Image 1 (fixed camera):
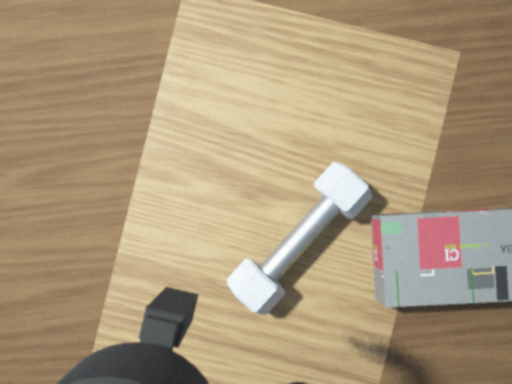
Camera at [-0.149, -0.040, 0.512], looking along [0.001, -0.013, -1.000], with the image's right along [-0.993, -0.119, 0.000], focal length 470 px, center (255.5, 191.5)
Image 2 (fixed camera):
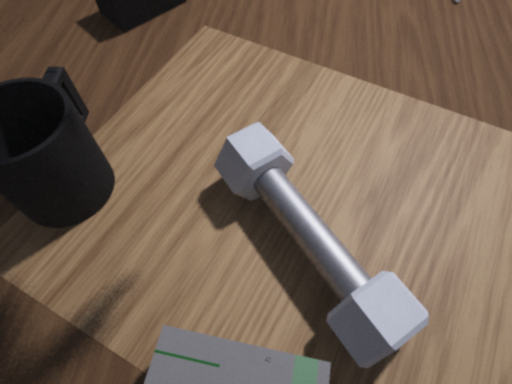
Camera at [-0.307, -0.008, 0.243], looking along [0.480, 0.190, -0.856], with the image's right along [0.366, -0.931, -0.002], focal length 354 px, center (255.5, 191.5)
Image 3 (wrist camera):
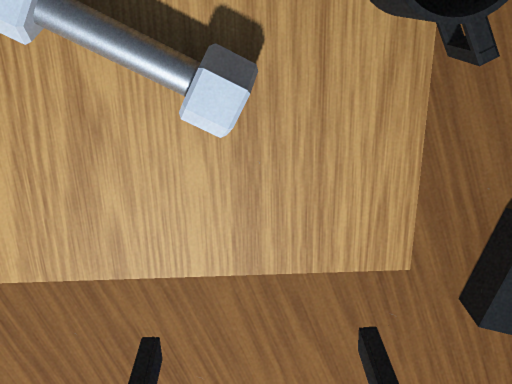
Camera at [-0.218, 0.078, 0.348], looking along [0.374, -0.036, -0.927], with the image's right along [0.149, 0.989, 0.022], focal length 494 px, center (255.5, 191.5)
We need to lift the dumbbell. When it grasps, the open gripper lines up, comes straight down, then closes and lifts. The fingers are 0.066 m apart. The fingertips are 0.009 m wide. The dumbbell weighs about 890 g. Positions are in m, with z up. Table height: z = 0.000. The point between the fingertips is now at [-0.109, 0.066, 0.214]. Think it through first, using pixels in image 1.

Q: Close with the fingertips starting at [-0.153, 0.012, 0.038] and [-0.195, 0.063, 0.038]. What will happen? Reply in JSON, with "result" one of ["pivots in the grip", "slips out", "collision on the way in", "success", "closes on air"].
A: Open fingertips: [253, 250] and [288, 305]
Their height above the table: 0.038 m
Way in: clear.
The fingers overlap it by 0.010 m from their tips.
They meet a corner or a slope.
That's too steep for friction to hold.
Answer: {"result": "slips out"}
